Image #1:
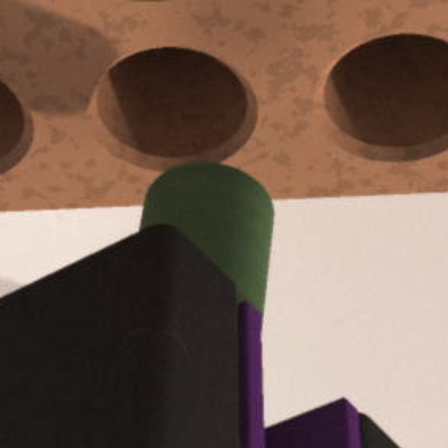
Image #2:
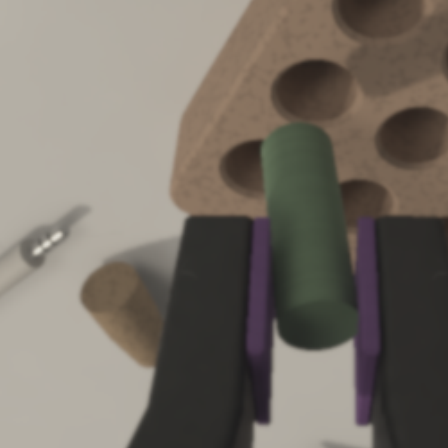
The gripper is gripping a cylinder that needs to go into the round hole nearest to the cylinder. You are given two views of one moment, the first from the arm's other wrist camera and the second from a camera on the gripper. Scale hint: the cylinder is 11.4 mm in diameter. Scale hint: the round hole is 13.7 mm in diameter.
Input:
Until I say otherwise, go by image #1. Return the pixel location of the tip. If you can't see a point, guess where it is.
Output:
(208, 211)
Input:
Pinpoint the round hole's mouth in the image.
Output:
(171, 112)
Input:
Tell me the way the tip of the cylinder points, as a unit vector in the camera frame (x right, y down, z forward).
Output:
[0.13, -0.77, 0.63]
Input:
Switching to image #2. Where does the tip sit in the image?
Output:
(297, 149)
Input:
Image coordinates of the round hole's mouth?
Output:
(316, 94)
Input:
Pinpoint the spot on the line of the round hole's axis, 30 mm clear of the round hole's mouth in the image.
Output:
(317, 229)
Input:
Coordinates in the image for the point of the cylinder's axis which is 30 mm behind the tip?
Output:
(315, 296)
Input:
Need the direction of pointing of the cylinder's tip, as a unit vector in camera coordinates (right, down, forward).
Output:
[-0.08, -0.76, 0.64]
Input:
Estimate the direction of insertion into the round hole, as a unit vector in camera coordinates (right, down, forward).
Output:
[0.02, -0.78, 0.62]
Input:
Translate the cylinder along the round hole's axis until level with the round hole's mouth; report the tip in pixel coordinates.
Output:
(298, 105)
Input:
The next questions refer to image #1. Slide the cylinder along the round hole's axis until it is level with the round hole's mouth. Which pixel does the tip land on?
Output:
(211, 123)
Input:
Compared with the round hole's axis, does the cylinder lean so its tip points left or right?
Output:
Right
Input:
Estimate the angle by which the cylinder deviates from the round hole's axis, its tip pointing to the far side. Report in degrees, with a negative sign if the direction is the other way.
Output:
3.7
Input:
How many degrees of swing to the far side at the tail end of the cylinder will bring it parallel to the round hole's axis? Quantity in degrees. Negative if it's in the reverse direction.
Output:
3.7
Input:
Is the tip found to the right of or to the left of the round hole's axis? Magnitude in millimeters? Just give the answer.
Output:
Right, 4 mm
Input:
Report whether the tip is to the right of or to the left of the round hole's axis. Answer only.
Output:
Right
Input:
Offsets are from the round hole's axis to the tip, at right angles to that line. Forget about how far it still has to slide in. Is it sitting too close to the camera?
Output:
No
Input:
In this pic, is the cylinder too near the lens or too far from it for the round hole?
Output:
Too far
